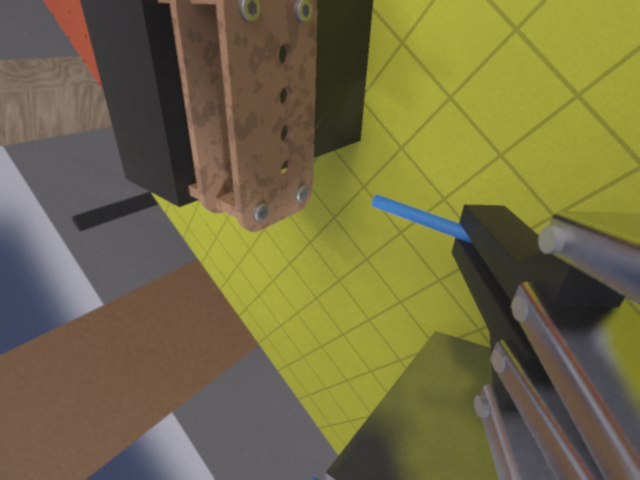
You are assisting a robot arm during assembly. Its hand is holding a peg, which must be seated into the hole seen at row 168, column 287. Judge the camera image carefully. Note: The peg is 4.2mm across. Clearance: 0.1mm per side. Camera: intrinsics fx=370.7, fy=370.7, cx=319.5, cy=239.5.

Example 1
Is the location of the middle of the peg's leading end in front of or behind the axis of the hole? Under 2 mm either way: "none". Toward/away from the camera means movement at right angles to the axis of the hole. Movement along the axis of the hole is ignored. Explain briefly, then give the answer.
Leading end at (375, 200), hole at (287, 168)
Gap along the axis ≈ 7.0 mm
Pushed straight in, it lands at (357, 194)
Its miss has a component of 73.4 px away from the viewer
Scale that way ≈ 1.88 px/mm
Offset = 73.4 / 1.88 = 39.0 mm
Answer: Behind
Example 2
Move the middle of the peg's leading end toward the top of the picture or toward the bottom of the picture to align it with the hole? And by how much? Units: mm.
0.6 mm up
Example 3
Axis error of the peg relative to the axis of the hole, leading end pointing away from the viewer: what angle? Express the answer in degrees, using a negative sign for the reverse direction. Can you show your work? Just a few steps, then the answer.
If it were straight, the peg would be seen about 64° from end-on
It's seen about 64° from end-on
Its rear end leans 64 - 64 = 0°
Answer: 0
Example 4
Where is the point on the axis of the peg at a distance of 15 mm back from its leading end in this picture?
(416, 215)
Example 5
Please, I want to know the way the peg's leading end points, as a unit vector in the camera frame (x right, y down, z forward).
[-0.77, -0.36, 0.52]
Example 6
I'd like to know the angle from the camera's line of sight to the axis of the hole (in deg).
49
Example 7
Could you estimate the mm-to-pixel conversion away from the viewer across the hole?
2.6
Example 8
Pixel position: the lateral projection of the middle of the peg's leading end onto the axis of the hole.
(308, 175)
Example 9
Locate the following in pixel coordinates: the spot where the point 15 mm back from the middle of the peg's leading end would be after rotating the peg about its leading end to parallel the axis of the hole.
(416, 214)
